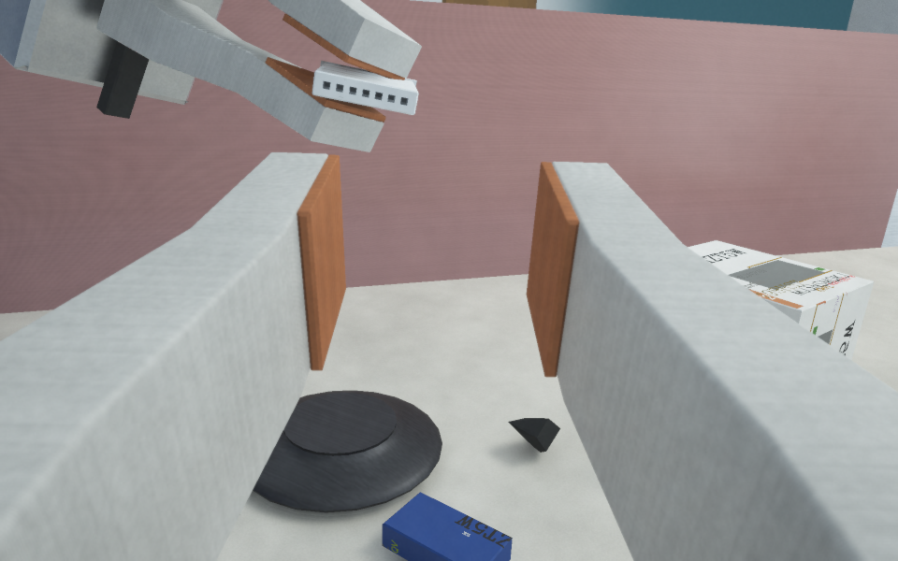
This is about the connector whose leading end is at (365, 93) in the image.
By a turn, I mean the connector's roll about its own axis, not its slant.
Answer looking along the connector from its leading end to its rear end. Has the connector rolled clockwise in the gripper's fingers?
No

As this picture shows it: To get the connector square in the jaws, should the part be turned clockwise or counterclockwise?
Clockwise

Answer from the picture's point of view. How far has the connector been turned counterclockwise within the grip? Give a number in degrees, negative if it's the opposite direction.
16
